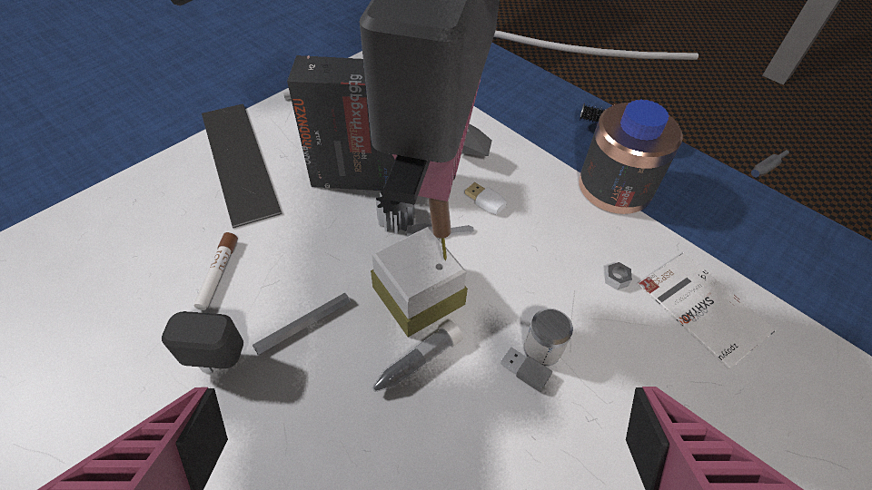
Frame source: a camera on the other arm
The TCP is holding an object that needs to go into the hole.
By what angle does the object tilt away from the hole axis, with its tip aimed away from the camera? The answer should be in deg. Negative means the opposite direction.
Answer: -1
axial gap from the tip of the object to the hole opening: 8.2 mm
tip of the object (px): (445, 260)
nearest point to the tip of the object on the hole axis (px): (439, 259)
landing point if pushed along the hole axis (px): (444, 268)
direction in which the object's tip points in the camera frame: [0.09, 0.63, 0.77]
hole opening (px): (439, 266)
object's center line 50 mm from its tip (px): (438, 203)
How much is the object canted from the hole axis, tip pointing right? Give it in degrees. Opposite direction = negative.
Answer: 7
